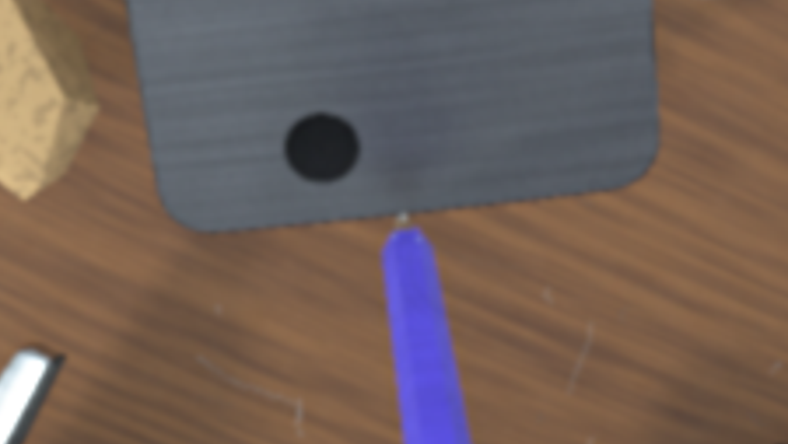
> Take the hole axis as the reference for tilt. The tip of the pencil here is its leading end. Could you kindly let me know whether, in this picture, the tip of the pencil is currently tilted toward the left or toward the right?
The tip is tilted toward the left.

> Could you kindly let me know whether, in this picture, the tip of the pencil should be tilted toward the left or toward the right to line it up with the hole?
The tip should be tilted toward the right.

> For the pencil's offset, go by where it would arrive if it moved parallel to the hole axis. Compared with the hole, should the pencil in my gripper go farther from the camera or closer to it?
It should go closer to the camera.

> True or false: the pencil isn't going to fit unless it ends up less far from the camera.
True

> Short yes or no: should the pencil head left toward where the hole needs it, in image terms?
Yes

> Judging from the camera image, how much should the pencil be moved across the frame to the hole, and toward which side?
13.8 mm toward the left
